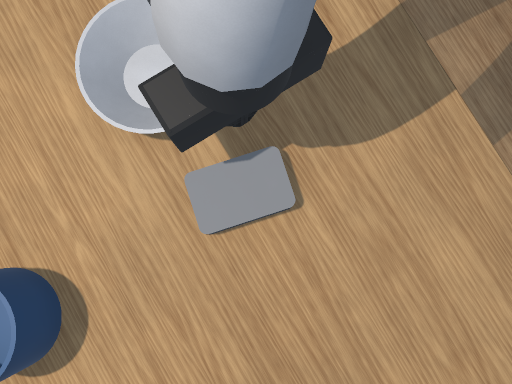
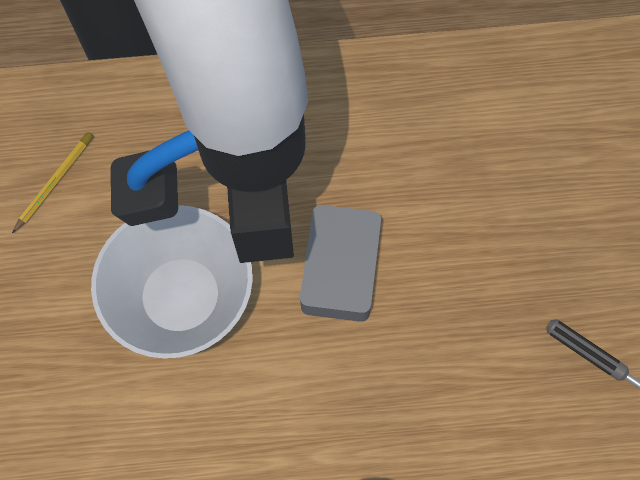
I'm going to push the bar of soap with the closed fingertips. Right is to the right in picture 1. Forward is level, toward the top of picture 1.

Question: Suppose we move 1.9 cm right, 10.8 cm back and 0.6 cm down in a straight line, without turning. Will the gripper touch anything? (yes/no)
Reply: yes
